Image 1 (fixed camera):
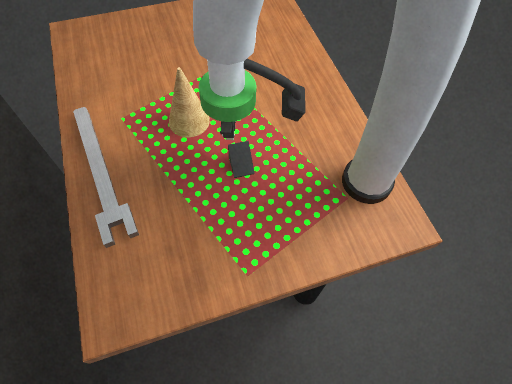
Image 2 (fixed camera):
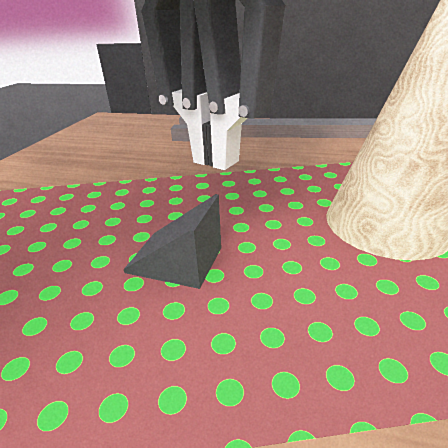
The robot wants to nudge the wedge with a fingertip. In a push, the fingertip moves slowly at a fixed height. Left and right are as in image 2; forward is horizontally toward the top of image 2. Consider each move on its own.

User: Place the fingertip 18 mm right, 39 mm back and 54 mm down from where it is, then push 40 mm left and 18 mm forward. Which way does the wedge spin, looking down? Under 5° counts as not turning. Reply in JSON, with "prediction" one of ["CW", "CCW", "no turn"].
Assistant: {"prediction": "CW"}

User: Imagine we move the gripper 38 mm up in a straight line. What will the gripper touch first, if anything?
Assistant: Nothing

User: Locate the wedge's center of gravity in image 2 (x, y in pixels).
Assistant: [182, 244]

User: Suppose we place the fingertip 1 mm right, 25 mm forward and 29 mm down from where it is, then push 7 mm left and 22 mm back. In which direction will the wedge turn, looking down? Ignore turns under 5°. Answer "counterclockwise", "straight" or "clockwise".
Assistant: clockwise

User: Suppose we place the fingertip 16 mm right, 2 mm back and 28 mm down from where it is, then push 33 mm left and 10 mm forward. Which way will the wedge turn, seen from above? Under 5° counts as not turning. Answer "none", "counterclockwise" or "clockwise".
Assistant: counterclockwise

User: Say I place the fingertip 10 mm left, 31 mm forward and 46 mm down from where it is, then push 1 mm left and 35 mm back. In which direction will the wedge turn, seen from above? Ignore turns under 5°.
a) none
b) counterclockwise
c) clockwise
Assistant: c

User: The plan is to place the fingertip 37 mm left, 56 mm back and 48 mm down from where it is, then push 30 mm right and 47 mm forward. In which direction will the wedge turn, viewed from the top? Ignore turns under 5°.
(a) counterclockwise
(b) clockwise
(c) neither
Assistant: a

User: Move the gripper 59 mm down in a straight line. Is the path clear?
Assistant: No.

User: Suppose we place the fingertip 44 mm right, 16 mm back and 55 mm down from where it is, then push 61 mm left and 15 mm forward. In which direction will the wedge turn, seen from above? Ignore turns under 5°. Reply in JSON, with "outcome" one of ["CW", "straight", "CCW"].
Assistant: {"outcome": "CCW"}

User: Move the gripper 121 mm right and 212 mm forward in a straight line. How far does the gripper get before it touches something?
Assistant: All the way

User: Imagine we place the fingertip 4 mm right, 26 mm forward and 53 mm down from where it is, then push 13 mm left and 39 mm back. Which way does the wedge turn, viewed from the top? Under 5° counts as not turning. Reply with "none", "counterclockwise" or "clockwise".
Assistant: clockwise

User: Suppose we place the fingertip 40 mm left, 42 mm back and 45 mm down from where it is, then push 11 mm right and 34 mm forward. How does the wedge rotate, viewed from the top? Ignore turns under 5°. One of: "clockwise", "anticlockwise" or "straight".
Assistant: clockwise
